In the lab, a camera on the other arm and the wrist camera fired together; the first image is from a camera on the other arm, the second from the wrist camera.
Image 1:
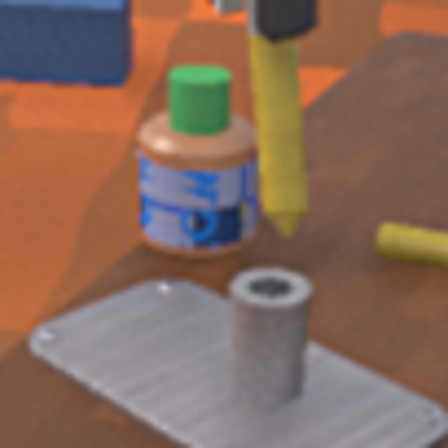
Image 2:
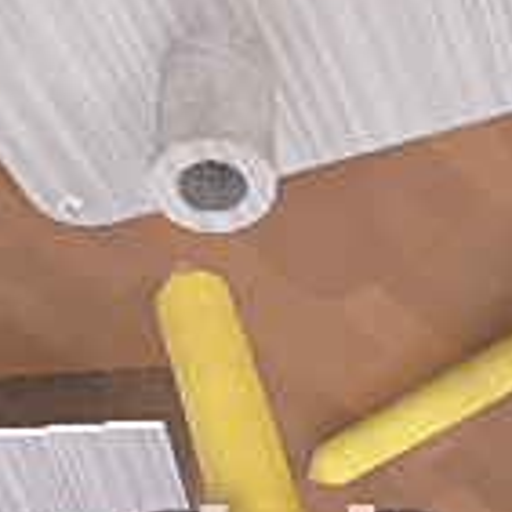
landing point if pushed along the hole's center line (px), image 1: (284, 292)
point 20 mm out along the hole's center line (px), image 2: (204, 318)
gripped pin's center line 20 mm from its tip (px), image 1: (279, 119)

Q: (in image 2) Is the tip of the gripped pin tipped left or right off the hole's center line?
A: left
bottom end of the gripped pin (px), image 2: (182, 268)
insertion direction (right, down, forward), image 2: [0.00, -0.75, 0.66]
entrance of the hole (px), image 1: (270, 287)

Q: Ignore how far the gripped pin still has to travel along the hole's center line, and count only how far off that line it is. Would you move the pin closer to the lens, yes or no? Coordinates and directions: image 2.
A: Yes
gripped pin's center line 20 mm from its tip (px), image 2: (225, 407)
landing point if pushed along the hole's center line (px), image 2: (188, 195)

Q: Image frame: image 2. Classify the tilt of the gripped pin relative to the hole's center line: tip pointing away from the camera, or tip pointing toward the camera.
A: away

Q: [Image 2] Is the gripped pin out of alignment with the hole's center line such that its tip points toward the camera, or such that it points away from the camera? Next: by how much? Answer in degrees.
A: 2° away
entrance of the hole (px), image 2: (212, 187)
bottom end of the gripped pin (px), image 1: (287, 234)
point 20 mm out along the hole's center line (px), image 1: (276, 184)

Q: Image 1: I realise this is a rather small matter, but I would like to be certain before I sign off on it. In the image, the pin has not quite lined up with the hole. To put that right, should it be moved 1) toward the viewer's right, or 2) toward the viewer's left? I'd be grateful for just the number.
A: 2

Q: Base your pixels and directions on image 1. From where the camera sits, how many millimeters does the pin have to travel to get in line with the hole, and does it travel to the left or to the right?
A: 2.5 mm, to the left

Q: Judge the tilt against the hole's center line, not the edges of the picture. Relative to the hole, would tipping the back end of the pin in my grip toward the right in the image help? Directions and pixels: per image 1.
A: Yes
